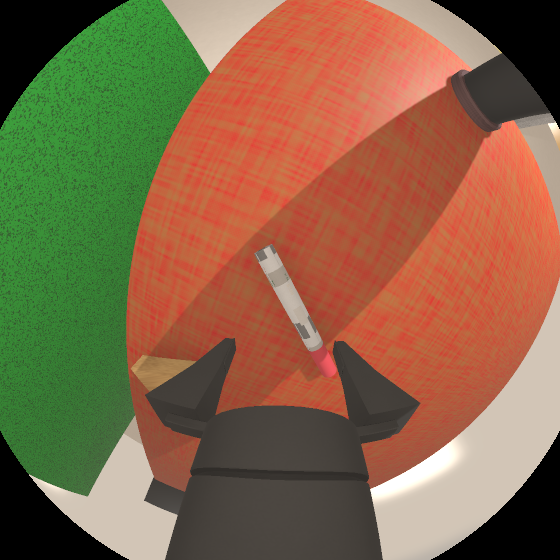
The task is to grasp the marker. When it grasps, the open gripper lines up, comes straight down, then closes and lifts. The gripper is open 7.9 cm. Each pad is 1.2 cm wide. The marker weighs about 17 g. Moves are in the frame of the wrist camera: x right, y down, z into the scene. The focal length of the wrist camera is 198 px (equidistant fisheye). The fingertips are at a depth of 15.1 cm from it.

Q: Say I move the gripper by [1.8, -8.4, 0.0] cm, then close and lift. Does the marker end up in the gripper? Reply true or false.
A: false
